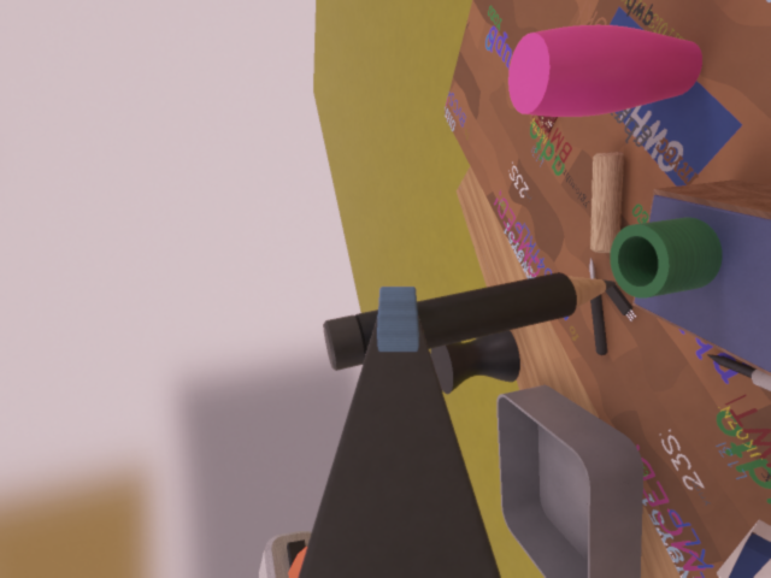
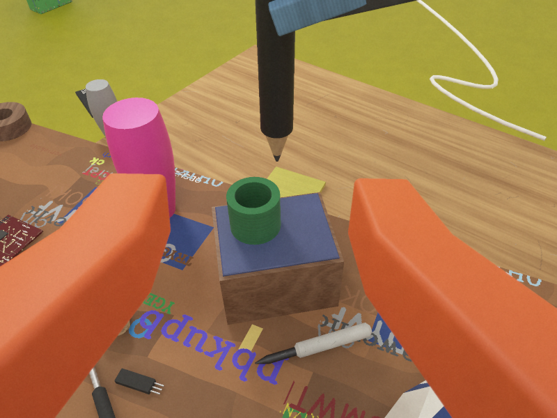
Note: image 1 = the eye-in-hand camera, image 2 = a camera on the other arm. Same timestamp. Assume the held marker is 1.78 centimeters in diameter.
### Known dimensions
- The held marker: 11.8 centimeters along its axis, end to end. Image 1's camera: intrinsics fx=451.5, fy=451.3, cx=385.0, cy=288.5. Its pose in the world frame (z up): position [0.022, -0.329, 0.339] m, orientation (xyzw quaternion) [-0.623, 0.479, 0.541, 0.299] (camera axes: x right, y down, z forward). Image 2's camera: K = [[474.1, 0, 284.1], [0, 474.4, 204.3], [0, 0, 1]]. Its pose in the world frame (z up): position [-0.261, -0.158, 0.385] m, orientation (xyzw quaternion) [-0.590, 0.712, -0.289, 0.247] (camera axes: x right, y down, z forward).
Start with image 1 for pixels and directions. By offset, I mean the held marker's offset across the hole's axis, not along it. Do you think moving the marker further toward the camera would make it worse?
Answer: Yes
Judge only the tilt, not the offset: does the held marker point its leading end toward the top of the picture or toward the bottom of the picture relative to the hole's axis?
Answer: up
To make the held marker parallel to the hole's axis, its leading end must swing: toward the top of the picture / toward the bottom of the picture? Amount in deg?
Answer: down, 2°
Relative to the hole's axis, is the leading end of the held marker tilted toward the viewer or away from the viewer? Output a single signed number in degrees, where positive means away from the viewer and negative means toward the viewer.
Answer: -1
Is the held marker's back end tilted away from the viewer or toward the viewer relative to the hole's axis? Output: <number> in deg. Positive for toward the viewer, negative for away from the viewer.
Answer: -1
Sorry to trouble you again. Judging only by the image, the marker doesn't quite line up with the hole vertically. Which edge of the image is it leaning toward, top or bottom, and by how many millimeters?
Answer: Bottom, 7.5 mm
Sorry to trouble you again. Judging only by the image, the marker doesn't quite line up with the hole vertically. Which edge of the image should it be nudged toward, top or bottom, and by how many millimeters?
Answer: Top, 7.5 mm
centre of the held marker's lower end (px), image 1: x=613, y=283
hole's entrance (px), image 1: x=637, y=261
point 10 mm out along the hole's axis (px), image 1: x=618, y=264
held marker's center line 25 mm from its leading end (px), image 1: x=560, y=295
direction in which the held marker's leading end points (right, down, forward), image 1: [0.96, -0.19, 0.22]
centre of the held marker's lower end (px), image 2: x=277, y=160
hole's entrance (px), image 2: x=253, y=194
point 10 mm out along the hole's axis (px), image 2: x=252, y=182
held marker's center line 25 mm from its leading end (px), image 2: x=276, y=126
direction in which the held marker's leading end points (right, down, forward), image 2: [0.00, 0.67, 0.74]
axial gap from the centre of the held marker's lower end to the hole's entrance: 25.5 mm
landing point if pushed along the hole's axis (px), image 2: x=278, y=192
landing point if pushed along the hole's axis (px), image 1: x=665, y=274
